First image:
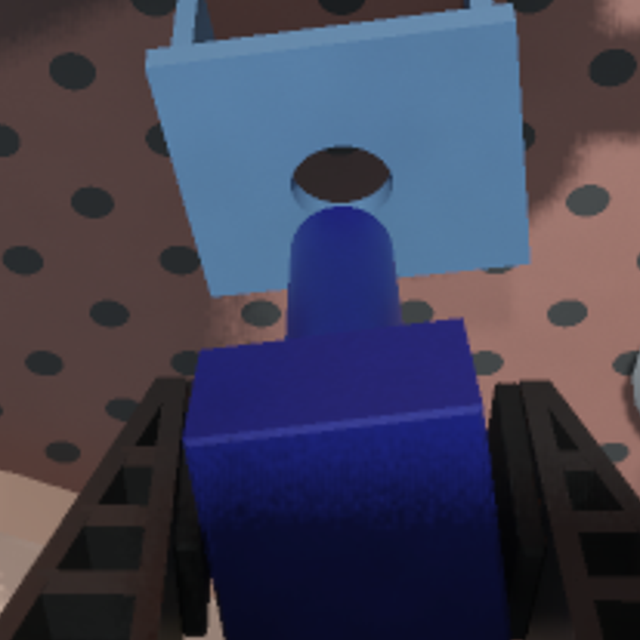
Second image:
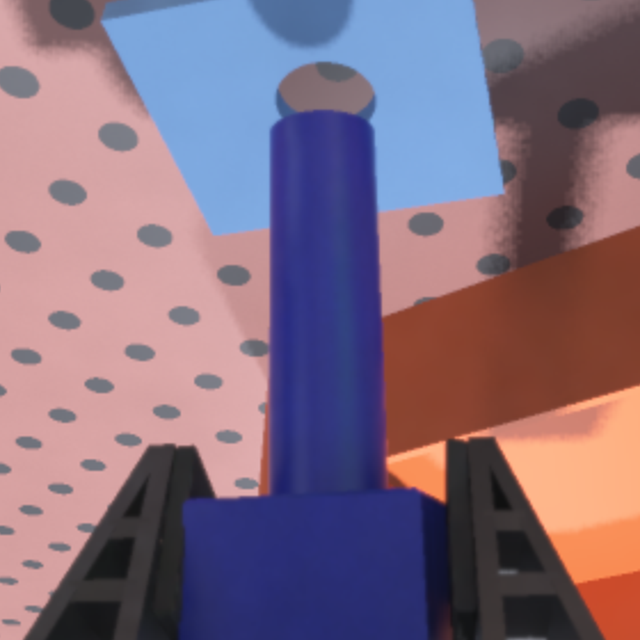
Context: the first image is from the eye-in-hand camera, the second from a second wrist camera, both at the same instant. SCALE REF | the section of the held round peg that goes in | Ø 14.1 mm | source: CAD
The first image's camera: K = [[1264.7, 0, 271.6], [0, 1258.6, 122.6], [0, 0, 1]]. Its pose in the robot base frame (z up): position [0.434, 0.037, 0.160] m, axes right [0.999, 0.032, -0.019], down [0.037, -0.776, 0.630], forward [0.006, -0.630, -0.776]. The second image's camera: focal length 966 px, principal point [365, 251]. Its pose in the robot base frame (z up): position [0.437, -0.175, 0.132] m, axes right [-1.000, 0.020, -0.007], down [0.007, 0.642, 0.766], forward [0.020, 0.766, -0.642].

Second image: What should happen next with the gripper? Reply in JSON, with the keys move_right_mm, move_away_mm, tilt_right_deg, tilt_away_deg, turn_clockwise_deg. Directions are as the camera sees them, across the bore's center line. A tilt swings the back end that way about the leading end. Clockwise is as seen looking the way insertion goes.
{"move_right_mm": 0.3, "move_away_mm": 3.3, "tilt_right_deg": -4, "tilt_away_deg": -21, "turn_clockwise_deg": 0}

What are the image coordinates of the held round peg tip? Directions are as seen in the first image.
[341, 253]

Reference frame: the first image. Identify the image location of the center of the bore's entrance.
[341, 185]

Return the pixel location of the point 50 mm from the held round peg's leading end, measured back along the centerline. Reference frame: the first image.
[349, 457]

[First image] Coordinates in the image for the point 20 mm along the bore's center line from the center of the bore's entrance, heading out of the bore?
[345, 288]

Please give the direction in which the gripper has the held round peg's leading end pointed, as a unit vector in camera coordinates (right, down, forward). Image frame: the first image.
[0.04, -0.31, 0.95]

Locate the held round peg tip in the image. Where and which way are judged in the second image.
[322, 134]

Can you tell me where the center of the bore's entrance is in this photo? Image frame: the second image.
[325, 101]

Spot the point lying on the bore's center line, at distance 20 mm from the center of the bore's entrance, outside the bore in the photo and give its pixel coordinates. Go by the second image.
[320, 204]

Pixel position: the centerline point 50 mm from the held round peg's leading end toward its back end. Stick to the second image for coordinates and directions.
[329, 521]

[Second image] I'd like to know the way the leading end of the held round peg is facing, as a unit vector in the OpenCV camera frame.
[-0.03, -0.95, 0.33]

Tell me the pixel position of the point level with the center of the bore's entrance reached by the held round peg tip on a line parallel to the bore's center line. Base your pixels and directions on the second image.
[324, 83]

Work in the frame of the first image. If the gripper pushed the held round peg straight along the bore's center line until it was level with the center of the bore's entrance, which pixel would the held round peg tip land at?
[340, 202]
